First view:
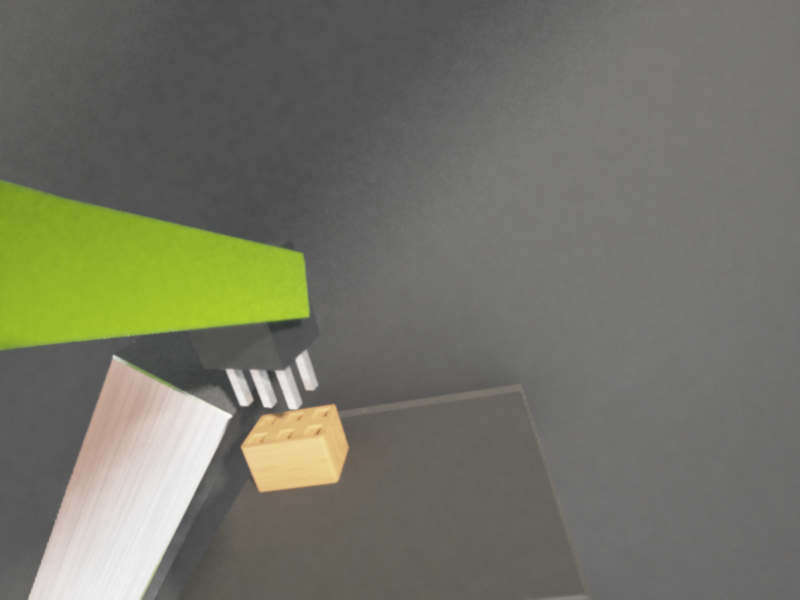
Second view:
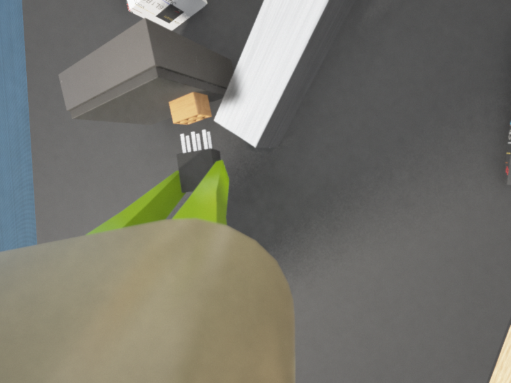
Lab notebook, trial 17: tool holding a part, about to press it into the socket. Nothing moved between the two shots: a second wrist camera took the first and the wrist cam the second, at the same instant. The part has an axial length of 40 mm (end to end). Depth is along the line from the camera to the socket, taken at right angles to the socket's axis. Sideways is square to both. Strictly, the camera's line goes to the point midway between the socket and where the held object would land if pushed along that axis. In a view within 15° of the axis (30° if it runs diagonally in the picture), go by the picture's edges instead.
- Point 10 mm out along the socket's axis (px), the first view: (278, 394)
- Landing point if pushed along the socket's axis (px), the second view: (193, 119)

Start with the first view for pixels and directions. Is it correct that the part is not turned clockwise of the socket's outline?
No

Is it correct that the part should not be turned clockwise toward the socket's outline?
Yes
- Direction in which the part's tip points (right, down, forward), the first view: [0.20, 0.91, 0.37]
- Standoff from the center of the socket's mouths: 9 mm
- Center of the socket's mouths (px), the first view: (289, 425)
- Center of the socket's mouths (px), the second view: (192, 119)

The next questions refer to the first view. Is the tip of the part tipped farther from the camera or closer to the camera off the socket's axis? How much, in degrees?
4° farther

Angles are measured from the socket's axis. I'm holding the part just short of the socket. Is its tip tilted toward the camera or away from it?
Away from the camera.
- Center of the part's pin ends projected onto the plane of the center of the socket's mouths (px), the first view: (290, 424)
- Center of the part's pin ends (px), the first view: (279, 395)
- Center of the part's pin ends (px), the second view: (195, 133)

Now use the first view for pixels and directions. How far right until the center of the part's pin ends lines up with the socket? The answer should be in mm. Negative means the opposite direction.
0
